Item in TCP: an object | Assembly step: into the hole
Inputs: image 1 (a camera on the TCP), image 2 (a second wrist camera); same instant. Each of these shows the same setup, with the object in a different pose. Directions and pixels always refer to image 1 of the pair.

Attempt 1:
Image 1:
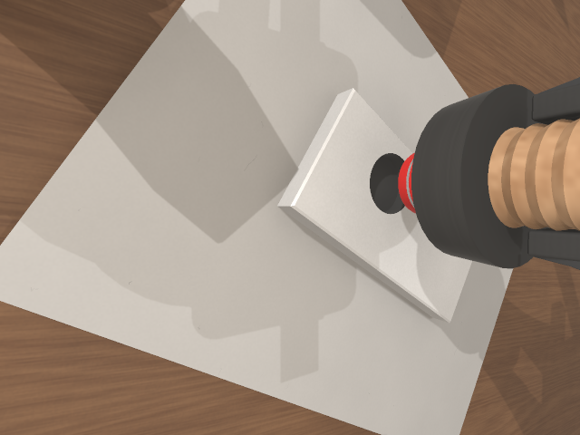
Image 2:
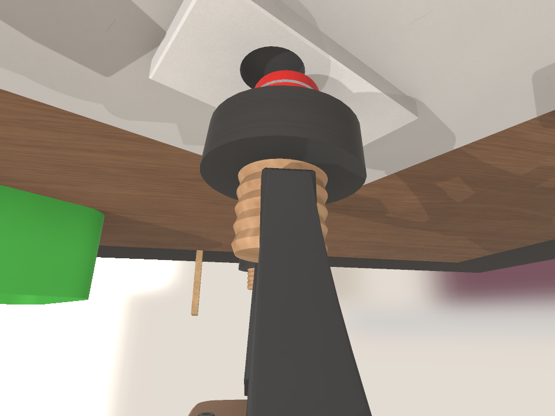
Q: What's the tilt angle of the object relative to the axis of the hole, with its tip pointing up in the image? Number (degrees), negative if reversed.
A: 0
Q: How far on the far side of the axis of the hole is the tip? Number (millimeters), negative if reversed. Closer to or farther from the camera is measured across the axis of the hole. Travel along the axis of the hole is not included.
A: 4.8
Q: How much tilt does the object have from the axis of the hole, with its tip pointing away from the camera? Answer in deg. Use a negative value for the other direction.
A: 3
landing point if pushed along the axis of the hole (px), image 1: (400, 184)

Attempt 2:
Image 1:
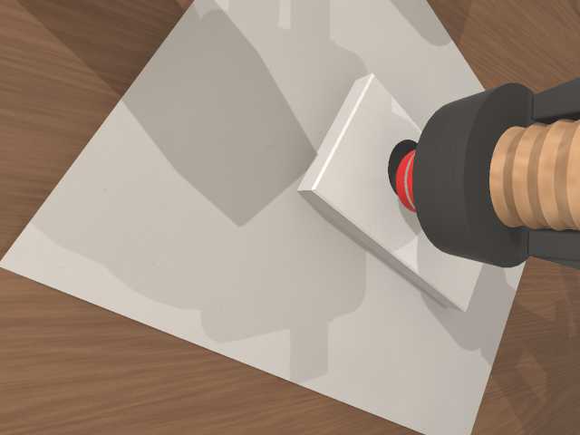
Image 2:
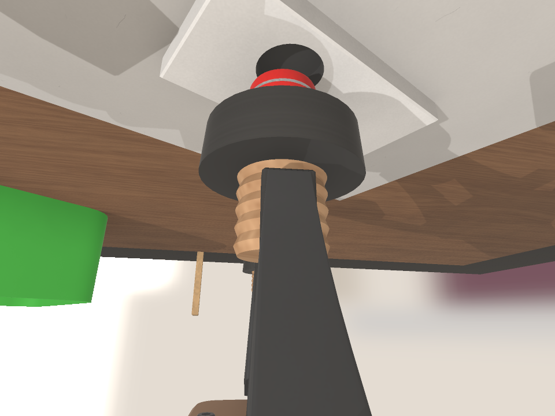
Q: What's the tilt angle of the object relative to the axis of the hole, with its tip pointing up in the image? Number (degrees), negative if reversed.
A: 1
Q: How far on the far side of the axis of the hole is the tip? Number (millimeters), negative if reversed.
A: -2.2
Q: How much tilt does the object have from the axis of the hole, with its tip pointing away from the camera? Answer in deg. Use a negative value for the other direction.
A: 0
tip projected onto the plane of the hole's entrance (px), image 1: (405, 182)

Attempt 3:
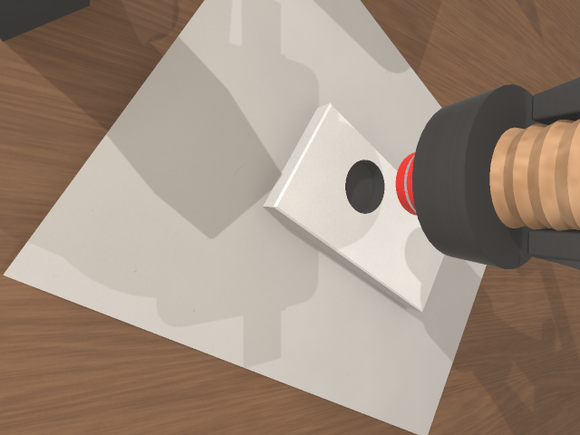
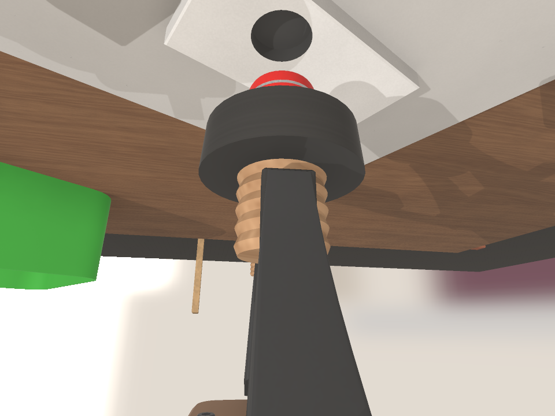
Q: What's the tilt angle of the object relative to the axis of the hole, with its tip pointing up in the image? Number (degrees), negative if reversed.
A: 0
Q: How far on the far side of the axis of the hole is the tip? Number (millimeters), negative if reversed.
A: 0.0
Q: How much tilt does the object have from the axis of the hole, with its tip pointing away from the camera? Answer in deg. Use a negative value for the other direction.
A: 0
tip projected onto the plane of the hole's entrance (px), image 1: (365, 186)

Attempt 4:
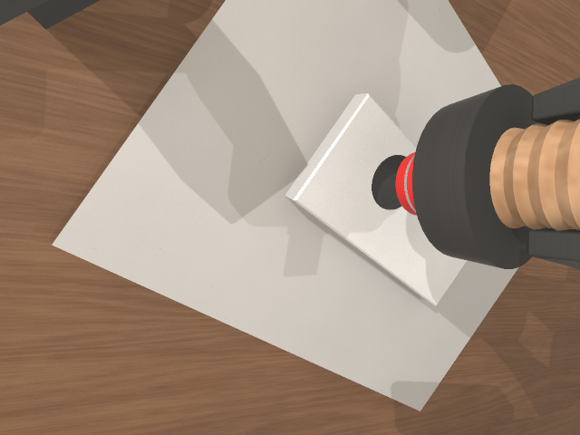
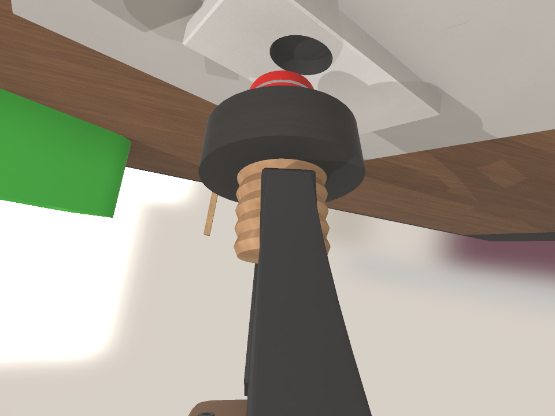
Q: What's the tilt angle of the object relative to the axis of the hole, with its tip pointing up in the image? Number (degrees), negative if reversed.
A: -14
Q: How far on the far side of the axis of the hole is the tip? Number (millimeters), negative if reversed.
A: -4.5
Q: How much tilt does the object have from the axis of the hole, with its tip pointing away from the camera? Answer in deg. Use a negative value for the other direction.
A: -7
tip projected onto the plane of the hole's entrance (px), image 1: (386, 177)

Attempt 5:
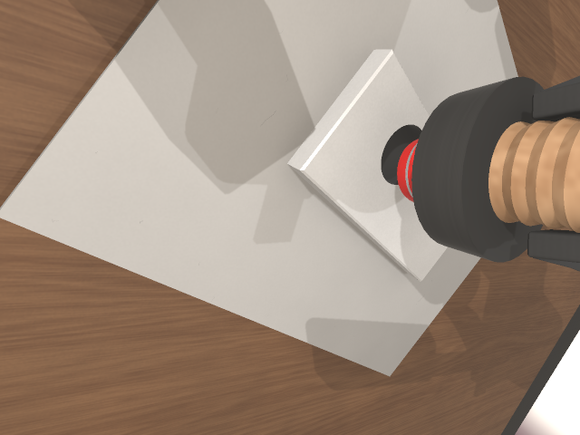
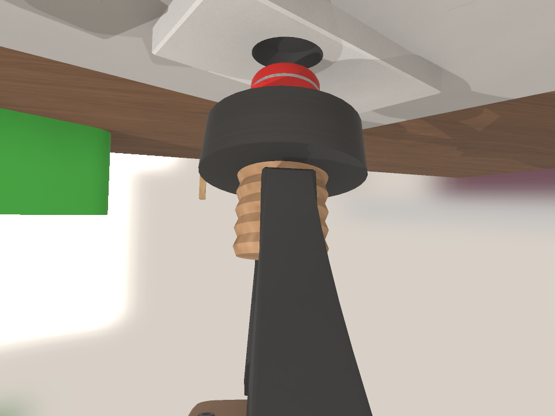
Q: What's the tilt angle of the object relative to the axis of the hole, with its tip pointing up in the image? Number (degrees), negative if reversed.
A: -14
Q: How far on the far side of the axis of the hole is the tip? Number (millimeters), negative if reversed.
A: 0.6
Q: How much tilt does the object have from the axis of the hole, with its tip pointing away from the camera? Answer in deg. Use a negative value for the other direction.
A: 3
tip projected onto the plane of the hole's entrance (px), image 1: (401, 165)
